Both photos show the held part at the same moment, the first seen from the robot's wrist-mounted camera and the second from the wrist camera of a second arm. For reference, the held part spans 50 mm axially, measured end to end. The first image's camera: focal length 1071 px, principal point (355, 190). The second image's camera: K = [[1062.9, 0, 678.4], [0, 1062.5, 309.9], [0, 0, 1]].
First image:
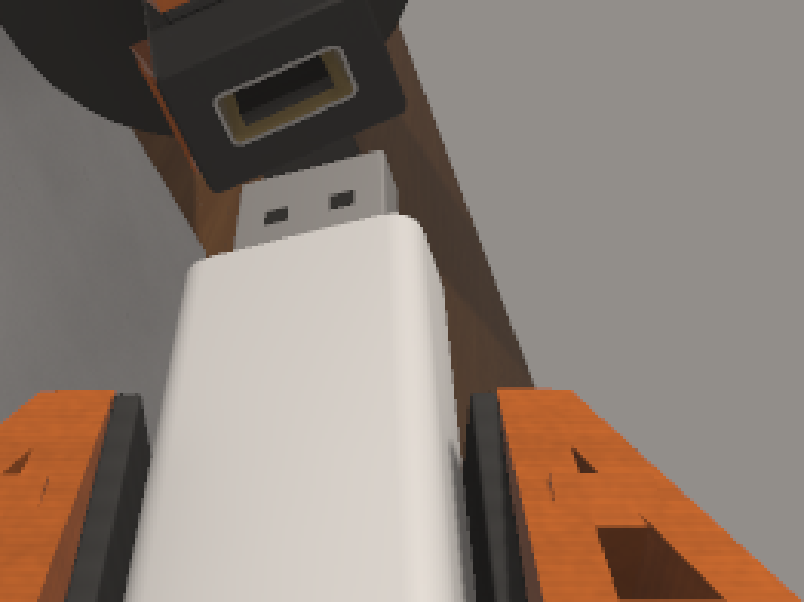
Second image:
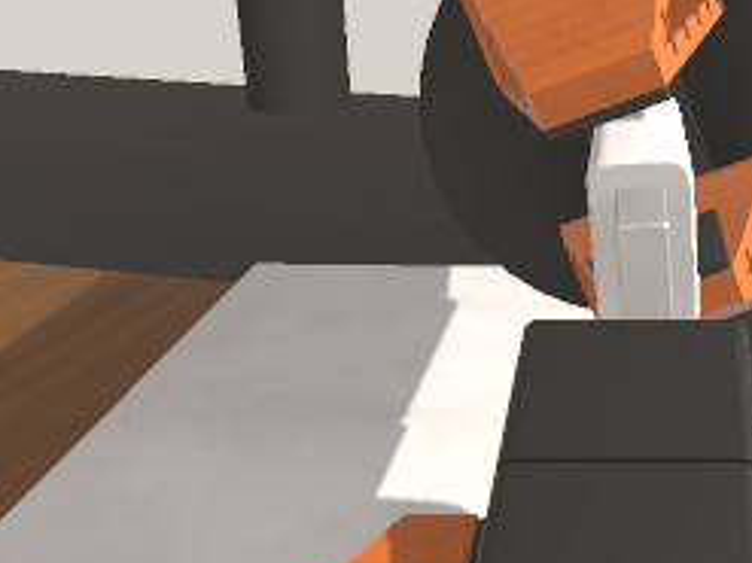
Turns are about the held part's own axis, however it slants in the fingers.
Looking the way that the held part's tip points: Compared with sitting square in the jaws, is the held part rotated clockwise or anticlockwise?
anticlockwise
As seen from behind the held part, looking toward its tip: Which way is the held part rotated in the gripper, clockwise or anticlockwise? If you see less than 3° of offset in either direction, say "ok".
anticlockwise
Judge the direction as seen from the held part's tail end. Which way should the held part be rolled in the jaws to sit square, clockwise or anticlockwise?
clockwise
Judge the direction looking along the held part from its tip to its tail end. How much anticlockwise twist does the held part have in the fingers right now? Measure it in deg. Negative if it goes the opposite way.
-17
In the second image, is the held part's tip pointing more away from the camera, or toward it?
toward
